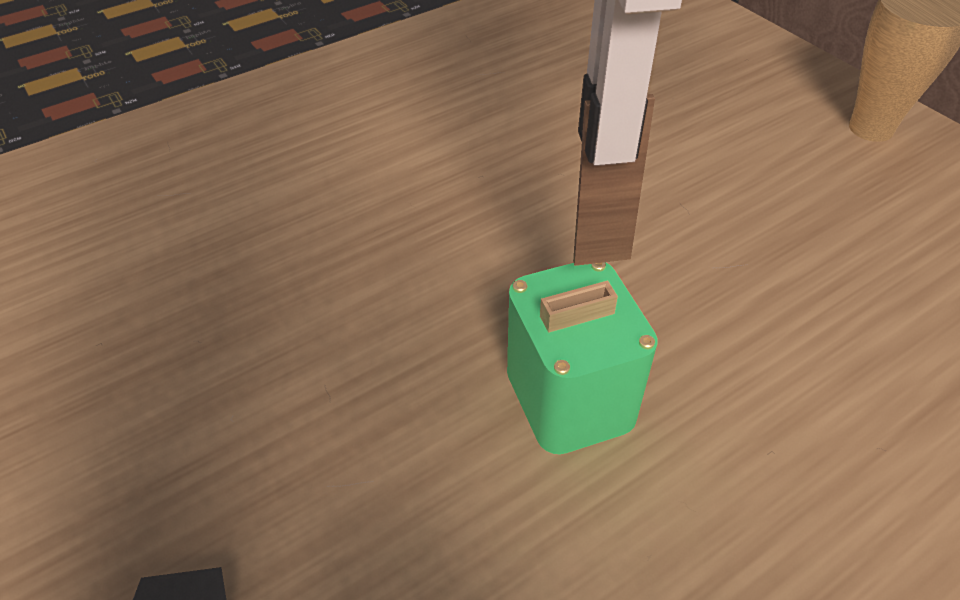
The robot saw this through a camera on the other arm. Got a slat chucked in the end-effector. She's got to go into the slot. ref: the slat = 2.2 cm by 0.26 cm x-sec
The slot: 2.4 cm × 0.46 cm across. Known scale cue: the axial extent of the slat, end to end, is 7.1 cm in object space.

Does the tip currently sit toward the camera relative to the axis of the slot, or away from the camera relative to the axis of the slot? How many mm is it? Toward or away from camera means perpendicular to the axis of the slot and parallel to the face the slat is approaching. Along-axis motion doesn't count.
Away, 12.9 mm
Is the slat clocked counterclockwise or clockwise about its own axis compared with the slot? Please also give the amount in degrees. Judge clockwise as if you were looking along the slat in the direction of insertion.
Clockwise, 12°
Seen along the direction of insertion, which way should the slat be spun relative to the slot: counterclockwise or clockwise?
It should be spun counterclockwise.
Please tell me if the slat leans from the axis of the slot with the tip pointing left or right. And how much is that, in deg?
Right, 2°
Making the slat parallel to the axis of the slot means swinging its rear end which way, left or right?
Right
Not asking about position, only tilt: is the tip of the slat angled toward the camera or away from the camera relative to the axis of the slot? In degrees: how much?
Toward, 1°
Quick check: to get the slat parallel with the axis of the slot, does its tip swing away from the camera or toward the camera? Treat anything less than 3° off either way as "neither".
neither
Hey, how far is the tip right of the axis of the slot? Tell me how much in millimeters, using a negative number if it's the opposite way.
6.4
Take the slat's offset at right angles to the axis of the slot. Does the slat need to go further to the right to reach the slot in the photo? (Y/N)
N
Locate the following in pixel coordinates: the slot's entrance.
(579, 297)
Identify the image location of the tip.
(601, 260)
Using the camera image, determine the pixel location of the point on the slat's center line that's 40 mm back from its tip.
(611, 177)
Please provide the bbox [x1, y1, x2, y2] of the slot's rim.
[548, 285, 610, 309]
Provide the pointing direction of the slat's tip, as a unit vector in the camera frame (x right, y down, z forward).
[0.04, 0.68, 0.73]
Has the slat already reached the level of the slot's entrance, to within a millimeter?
No
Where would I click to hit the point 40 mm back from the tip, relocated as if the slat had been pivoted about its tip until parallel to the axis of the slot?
(614, 179)
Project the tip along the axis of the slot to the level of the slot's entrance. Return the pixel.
(599, 275)
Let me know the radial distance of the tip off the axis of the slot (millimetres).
14.5 mm
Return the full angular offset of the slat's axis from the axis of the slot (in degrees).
2°
